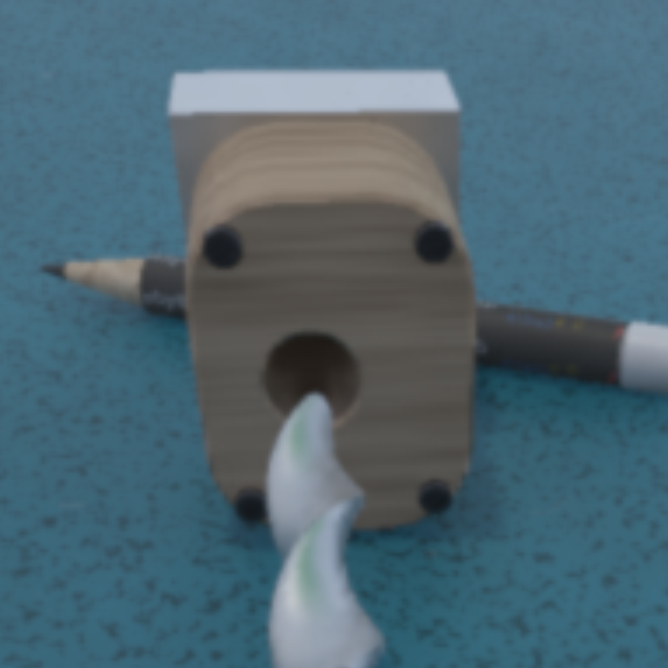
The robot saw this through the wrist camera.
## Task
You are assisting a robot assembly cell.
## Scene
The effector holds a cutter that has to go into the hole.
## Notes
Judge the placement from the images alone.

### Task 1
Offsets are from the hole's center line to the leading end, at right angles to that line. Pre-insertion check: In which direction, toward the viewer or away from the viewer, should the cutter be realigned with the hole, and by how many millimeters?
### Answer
Away from the viewer, 3.1 mm
